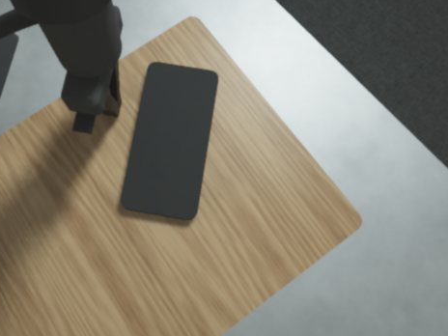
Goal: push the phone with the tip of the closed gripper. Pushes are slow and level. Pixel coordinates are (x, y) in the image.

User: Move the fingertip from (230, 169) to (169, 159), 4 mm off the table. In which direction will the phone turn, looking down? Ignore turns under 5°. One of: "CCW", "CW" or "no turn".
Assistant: CW

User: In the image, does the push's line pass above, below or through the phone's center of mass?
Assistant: Below it

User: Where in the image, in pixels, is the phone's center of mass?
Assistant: (171, 138)

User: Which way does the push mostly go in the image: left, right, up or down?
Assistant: left
